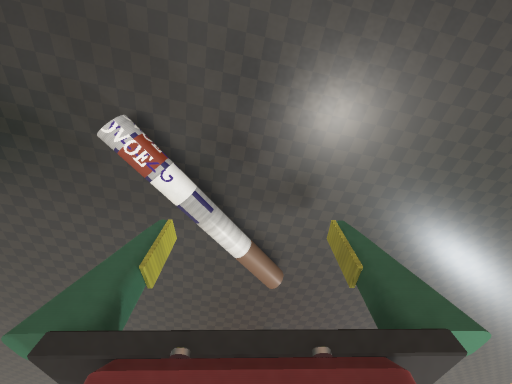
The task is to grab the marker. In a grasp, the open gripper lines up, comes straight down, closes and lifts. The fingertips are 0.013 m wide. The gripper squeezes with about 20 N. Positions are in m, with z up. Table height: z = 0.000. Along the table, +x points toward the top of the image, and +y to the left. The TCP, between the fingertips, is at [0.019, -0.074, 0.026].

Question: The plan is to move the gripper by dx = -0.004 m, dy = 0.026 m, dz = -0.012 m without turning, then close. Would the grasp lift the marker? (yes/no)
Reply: no

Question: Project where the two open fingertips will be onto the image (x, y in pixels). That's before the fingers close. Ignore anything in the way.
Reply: [139, 220] and [276, 220]
